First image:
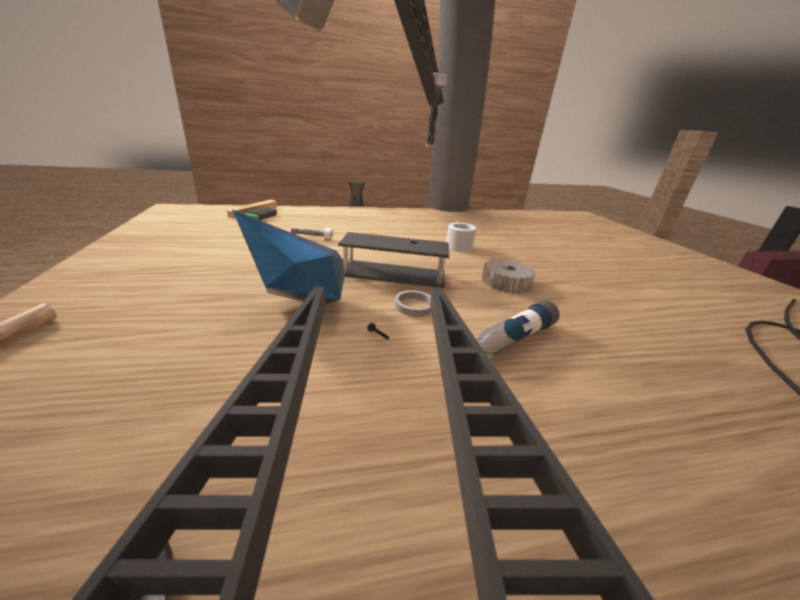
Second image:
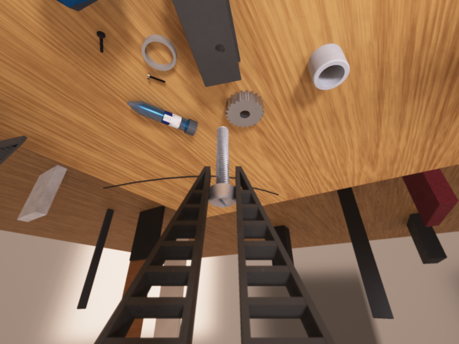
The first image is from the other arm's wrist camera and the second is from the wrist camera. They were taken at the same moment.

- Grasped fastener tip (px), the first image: (430, 145)
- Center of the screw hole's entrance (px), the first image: (414, 242)
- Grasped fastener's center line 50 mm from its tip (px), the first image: (437, 77)
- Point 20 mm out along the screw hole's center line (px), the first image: (416, 222)
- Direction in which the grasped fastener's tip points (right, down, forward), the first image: [-0.06, 0.89, 0.46]
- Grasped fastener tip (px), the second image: (222, 130)
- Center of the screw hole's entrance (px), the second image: (219, 48)
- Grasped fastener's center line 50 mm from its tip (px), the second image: (222, 198)
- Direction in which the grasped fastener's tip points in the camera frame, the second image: [-0.01, -0.86, 0.52]
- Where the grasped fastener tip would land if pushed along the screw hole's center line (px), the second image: (224, 53)
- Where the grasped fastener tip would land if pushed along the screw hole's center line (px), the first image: (419, 242)

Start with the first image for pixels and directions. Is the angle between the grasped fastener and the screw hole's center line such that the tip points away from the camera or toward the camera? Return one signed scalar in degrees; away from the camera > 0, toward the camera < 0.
-1

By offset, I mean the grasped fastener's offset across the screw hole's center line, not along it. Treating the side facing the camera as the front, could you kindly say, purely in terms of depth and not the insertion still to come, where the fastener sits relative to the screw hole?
Behind it

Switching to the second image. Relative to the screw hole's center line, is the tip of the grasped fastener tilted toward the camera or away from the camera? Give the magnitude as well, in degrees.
Away, 1 deg

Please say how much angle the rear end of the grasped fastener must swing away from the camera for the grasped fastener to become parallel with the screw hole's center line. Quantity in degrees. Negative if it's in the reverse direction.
1
